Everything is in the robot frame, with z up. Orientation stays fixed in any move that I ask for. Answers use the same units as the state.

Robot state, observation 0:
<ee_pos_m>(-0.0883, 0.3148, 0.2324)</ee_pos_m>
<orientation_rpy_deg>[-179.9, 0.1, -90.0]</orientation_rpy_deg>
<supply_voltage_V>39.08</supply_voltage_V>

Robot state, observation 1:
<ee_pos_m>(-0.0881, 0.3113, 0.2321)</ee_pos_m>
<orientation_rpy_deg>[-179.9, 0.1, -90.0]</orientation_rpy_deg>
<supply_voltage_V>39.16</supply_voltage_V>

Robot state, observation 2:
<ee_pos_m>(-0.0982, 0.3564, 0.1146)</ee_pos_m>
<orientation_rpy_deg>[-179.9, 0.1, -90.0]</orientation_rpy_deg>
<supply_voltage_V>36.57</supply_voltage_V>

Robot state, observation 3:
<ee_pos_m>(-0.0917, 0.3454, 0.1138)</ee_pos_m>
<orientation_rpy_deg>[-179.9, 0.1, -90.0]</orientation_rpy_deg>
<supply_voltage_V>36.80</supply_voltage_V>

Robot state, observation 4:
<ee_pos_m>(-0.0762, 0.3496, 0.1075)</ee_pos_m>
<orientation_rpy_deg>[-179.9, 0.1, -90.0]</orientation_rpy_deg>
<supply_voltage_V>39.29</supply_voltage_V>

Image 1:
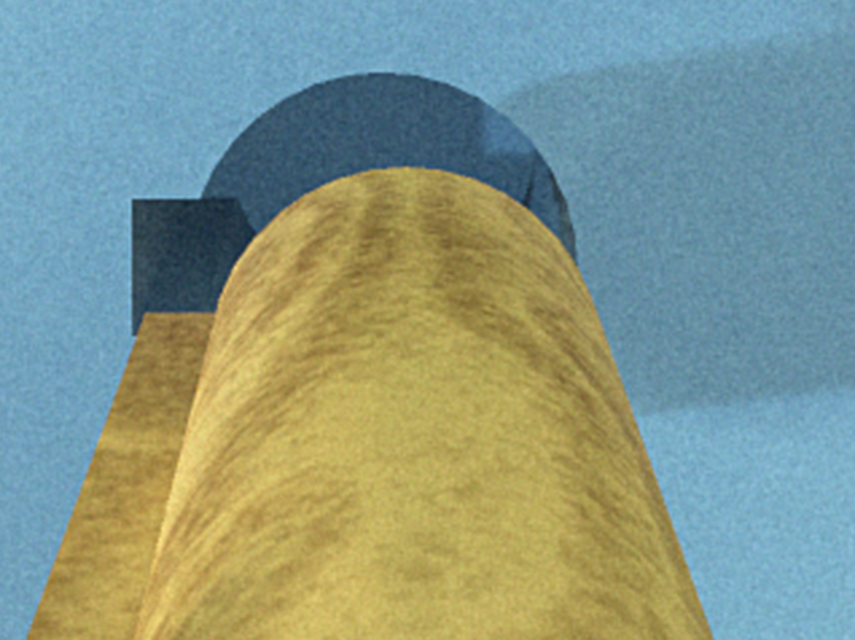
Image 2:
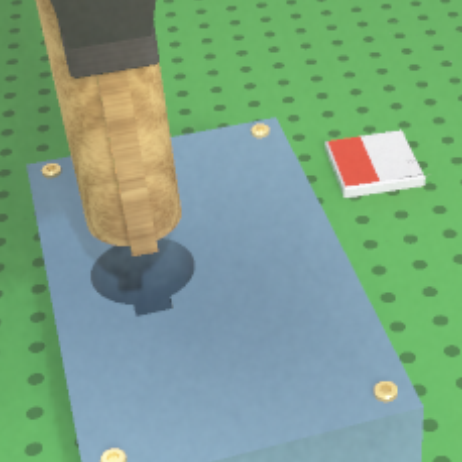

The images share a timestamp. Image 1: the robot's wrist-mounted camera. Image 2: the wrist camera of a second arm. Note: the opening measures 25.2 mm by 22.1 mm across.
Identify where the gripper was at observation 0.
(-0.0883, 0.3148, 0.2324)
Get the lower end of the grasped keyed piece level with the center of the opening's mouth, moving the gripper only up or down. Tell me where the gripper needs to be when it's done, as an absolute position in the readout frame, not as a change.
(-0.0762, 0.3496, 0.0946)
